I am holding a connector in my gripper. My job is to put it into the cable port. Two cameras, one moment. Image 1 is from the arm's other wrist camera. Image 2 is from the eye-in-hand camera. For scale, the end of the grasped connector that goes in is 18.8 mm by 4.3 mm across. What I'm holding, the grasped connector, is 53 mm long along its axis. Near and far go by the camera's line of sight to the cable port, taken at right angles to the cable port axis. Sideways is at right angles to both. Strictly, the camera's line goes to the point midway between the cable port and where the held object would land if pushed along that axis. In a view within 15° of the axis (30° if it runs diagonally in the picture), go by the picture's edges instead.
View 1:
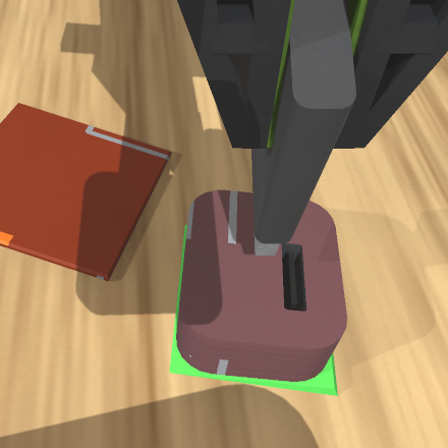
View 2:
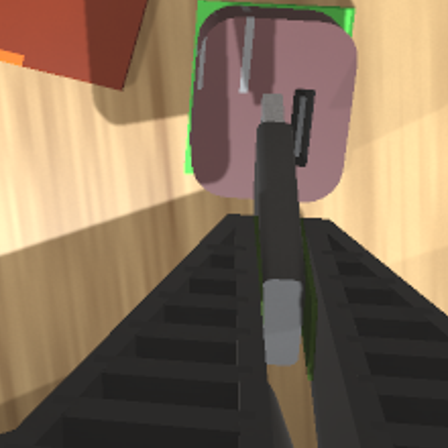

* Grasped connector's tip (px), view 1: [263, 214]
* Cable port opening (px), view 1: [293, 275]
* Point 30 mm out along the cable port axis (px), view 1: [331, 173]
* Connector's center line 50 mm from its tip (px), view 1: [314, 41]
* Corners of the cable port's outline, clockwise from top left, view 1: [281, 242], [302, 244], [306, 311], [284, 309]
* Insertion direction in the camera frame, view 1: [-0.08, 0.59, 0.80]
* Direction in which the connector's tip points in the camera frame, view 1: [0.00, 0.28, 0.96]
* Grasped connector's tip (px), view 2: [270, 126]
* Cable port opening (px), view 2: [300, 128]
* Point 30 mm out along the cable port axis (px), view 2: [324, 176]
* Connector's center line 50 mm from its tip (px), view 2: [279, 311]
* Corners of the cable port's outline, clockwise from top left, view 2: [294, 88], [315, 89], [306, 167], [285, 165]
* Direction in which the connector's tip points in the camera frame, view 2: [0.13, -0.57, 0.81]
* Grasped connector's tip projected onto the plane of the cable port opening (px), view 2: [262, 107]
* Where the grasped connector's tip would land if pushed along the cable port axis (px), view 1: [252, 256]
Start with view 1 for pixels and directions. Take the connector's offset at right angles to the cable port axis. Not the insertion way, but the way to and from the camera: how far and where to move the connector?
2.0 mm closer to the camera
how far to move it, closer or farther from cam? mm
closer, 2.0 mm
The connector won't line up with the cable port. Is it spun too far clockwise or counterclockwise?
It's spun 4.6° too far counterclockwise.
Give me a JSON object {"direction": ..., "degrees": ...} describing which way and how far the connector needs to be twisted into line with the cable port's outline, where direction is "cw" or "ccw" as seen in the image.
{"direction": "cw", "degrees": 4.6}
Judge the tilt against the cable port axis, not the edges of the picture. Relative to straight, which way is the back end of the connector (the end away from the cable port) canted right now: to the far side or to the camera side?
Camera side
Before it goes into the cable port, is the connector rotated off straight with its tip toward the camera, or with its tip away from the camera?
It's rotated with its tip away from the camera.
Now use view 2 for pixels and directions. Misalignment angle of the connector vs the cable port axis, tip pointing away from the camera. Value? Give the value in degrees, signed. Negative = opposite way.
-17.1
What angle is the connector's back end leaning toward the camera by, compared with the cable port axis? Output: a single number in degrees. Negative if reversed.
-17.1
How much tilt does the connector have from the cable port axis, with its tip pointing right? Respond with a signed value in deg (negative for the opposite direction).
12.5
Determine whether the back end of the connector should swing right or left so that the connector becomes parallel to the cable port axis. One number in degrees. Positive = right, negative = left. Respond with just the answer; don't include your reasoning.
12.5
